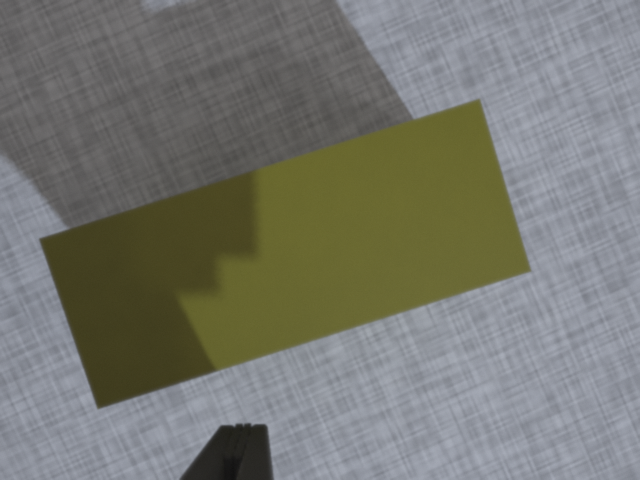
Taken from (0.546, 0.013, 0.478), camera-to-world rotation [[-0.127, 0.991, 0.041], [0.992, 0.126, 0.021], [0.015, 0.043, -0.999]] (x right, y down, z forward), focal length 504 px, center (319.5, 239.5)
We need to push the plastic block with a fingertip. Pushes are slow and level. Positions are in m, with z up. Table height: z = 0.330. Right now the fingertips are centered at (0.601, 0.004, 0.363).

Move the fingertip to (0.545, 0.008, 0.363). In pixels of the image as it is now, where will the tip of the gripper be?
(290, 212)

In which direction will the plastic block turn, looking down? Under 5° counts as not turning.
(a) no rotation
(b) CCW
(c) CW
c
